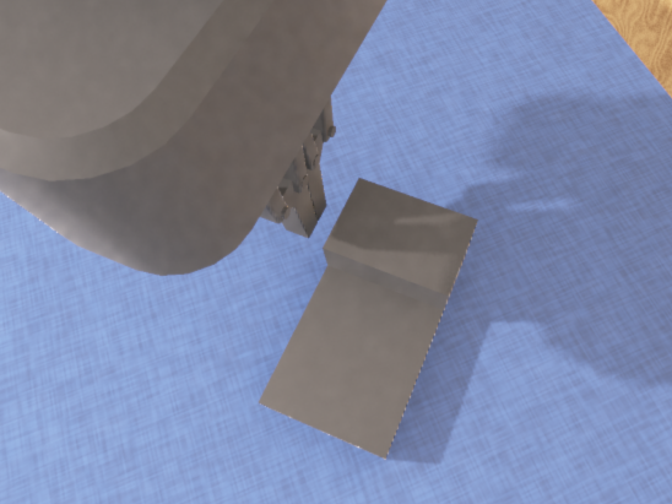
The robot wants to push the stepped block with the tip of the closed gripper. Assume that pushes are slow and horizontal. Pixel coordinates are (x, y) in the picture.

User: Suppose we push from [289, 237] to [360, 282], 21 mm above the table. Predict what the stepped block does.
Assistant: It slides along with almost no turn.
